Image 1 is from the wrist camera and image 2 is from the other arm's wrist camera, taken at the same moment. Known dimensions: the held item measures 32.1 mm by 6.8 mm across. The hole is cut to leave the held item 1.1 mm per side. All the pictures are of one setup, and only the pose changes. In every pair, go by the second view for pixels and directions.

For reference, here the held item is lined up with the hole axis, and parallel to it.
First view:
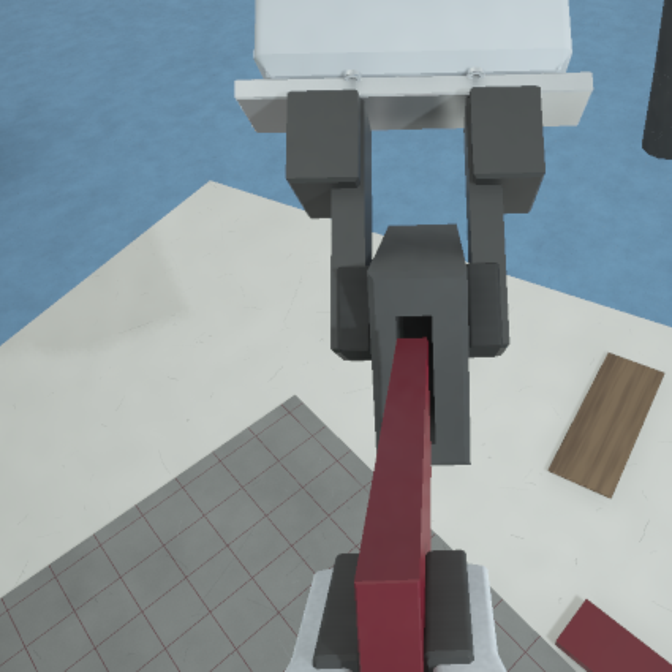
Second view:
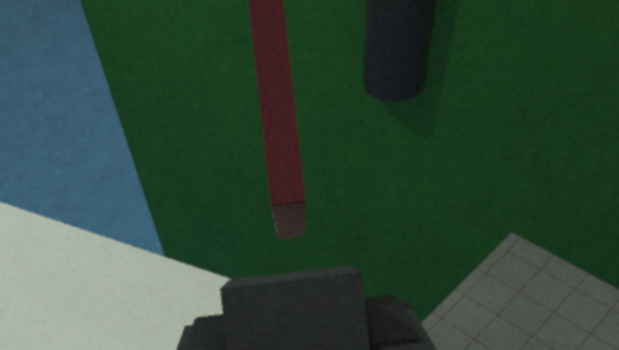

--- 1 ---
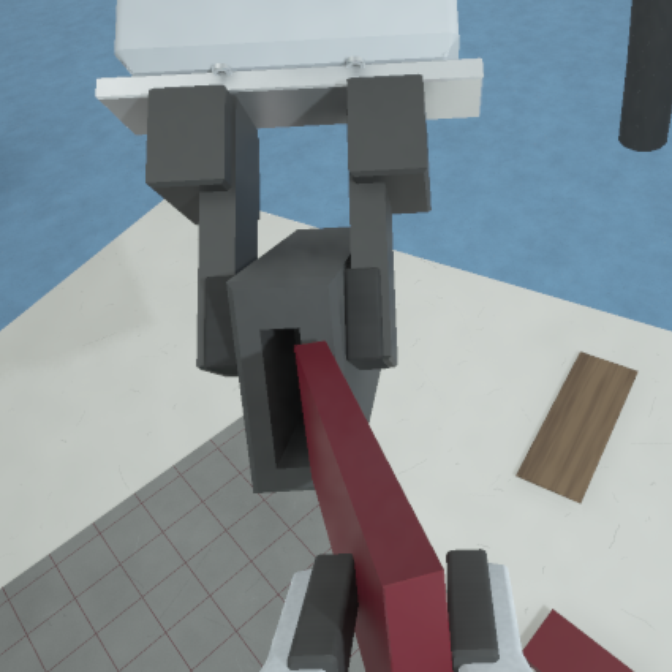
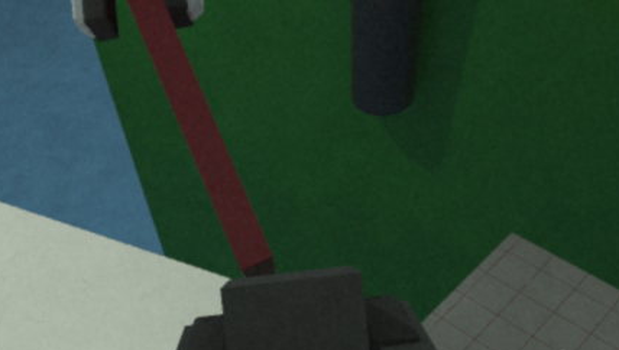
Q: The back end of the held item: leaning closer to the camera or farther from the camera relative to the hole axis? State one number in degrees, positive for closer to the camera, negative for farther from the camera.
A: -1
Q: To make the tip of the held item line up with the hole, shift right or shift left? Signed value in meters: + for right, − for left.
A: 0.008
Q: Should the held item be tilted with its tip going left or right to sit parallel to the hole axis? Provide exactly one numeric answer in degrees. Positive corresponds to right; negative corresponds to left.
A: -17
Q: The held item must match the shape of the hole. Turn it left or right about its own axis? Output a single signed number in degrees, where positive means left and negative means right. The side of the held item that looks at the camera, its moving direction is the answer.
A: 1
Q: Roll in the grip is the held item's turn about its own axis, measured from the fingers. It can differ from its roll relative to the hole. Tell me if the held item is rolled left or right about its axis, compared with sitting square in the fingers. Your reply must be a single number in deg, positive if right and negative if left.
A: 3
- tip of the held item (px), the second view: x=261, y=277
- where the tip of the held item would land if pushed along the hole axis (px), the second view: x=263, y=294

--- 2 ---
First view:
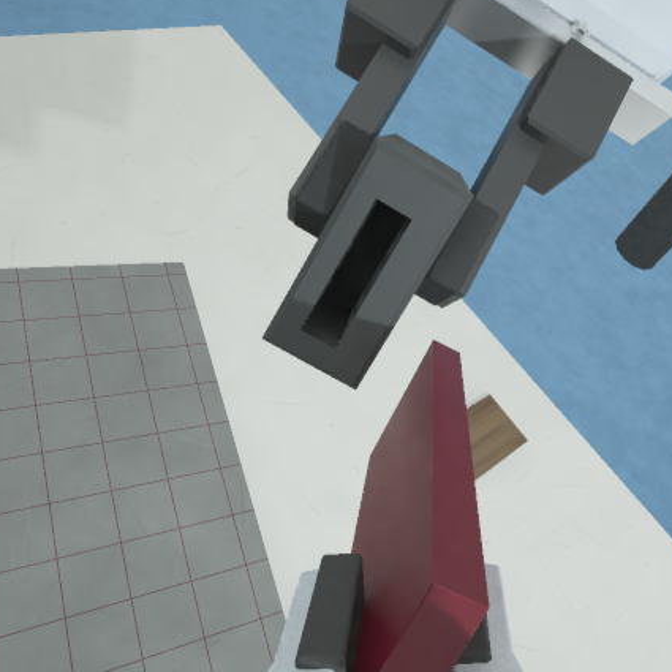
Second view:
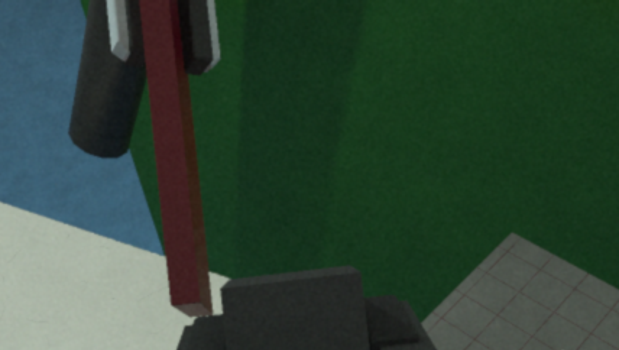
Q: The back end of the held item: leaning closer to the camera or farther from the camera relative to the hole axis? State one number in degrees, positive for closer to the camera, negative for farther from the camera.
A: 0
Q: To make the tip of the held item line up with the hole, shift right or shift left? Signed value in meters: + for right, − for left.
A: 0.025
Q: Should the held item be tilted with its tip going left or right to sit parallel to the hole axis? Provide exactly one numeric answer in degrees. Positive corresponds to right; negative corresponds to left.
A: 0
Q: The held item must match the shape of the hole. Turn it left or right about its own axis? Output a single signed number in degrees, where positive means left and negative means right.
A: 3
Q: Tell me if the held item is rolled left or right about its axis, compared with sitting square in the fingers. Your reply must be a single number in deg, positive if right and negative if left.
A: -29
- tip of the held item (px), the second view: x=194, y=310
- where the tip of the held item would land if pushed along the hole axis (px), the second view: x=194, y=311

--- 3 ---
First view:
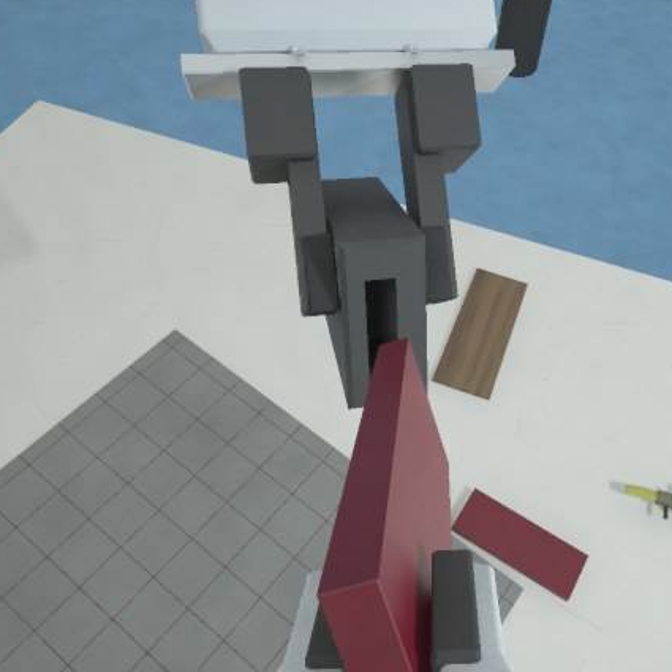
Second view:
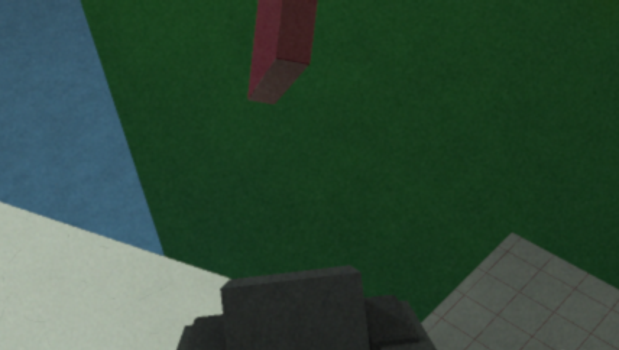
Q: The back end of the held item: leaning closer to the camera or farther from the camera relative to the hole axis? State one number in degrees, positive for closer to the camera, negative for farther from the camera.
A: 8
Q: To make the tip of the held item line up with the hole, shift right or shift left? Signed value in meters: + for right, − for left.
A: 0.000
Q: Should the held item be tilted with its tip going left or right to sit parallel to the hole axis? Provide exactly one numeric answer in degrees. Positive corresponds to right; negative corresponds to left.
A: 13
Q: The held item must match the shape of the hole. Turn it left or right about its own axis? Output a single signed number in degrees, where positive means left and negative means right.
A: 15
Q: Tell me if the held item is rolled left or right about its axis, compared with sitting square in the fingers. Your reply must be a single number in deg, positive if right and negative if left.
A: 15
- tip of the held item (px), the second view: x=275, y=84
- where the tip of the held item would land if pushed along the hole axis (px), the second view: x=297, y=288
